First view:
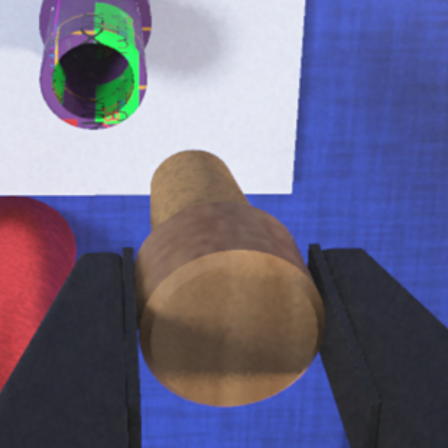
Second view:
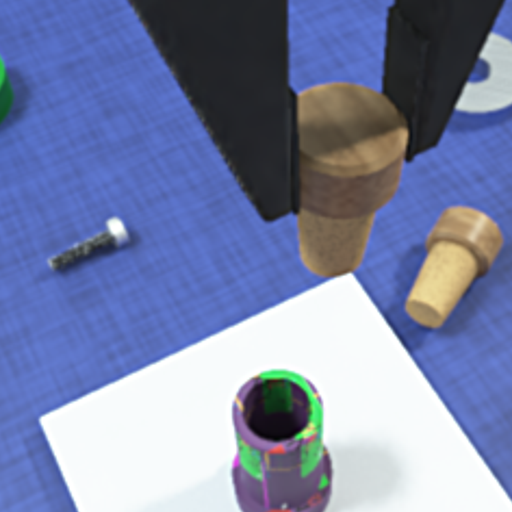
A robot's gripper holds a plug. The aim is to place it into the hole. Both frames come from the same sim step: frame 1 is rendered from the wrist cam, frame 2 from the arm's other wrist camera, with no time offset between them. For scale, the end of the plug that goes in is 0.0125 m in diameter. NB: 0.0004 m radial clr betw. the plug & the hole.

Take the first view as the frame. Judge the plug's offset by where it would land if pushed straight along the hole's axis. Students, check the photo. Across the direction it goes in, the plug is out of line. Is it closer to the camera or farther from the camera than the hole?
Closer
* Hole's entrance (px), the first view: [93, 81]
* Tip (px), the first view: [191, 186]
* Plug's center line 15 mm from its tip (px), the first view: [210, 253]
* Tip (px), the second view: [331, 252]
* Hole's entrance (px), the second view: [277, 409]
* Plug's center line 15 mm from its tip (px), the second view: [337, 191]
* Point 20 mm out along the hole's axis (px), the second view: [273, 357]
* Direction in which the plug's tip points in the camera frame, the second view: [-0.03, 0.60, 0.80]
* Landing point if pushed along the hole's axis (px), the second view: [329, 371]
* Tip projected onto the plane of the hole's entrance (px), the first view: [170, 68]
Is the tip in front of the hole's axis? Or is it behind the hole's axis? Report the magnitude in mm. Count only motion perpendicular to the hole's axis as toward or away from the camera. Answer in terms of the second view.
7.7 mm behind
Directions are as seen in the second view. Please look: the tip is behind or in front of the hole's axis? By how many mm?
7.7 mm behind
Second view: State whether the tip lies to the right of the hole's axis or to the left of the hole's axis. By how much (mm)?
10.0 mm right
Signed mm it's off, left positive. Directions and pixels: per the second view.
-10.0 mm
